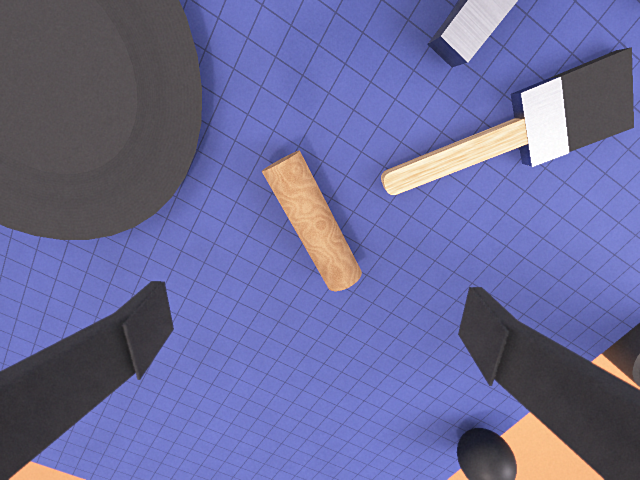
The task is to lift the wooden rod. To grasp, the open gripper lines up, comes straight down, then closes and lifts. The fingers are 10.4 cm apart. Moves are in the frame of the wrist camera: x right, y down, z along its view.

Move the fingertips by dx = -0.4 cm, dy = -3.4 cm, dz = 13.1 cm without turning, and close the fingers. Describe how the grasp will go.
It slips out of the fingers as they lift.

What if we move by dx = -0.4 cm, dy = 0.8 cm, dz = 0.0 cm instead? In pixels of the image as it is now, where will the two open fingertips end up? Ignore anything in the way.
[157, 329] and [450, 334]

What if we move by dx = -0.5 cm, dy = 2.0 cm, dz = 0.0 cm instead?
[154, 362] and [448, 368]

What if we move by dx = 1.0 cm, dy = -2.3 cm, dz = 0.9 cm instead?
[205, 241] and [477, 246]

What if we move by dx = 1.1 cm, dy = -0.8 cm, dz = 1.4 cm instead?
[215, 278] and [476, 283]
